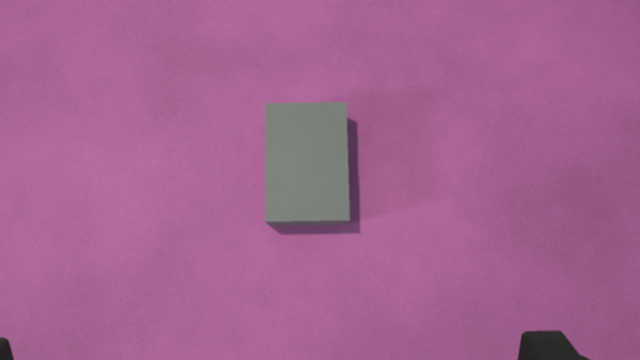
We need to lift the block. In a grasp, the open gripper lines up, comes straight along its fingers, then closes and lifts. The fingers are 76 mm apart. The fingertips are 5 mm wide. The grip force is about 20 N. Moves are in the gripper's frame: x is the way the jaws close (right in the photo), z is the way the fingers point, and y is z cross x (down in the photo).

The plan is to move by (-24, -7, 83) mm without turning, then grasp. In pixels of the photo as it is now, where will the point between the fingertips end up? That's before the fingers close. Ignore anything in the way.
(212, 154)

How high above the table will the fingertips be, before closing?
7 mm

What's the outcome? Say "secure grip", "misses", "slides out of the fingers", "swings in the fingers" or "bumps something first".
bumps something first

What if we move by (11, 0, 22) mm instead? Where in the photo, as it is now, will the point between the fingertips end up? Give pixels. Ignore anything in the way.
(332, 279)
